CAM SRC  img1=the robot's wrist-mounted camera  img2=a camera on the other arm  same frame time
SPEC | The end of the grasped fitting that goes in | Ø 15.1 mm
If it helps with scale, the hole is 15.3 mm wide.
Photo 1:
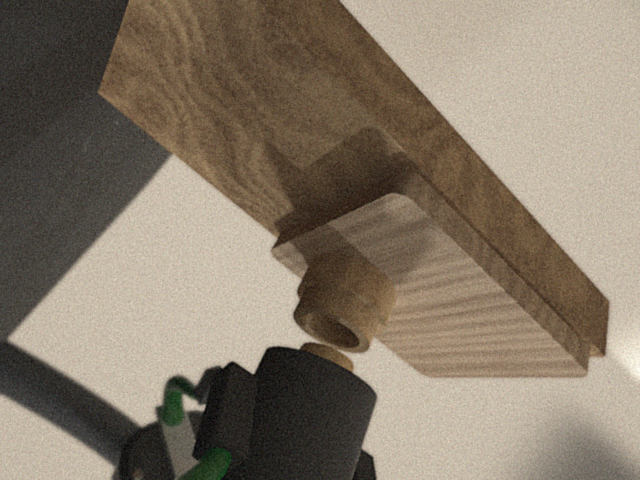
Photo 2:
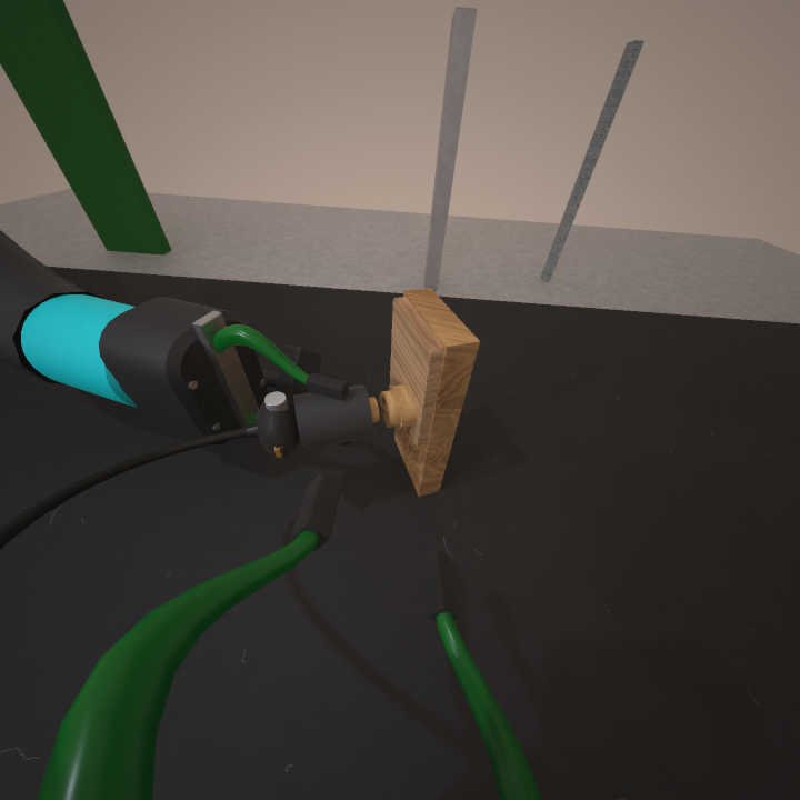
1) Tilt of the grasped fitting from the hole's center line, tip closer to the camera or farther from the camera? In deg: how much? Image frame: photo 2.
Farther, 1 deg
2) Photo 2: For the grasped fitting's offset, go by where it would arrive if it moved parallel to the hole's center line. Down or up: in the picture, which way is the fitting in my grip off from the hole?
up
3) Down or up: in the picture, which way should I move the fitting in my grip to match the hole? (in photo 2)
down
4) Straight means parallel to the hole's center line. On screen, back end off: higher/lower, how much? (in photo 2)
Higher, 2°
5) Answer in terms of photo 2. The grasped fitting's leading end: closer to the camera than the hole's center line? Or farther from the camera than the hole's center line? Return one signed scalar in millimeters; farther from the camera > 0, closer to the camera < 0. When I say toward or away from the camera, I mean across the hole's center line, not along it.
-2.6
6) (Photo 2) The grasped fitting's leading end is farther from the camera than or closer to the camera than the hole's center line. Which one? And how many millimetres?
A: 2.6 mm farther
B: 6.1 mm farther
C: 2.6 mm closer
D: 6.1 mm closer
C
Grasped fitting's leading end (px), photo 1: [327, 355]
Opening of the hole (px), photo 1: [330, 331]
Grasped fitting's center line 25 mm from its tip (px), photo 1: [288, 453]
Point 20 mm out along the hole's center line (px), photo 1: [297, 403]
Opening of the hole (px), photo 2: [384, 410]
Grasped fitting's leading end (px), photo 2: [376, 409]
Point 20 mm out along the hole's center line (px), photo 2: [351, 416]
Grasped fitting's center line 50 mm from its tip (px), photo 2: [287, 424]
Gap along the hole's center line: 5.5 mm
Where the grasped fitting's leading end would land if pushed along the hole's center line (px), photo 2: [385, 407]
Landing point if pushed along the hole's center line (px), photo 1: [336, 337]
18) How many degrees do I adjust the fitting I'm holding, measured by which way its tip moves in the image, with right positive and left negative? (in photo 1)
2°
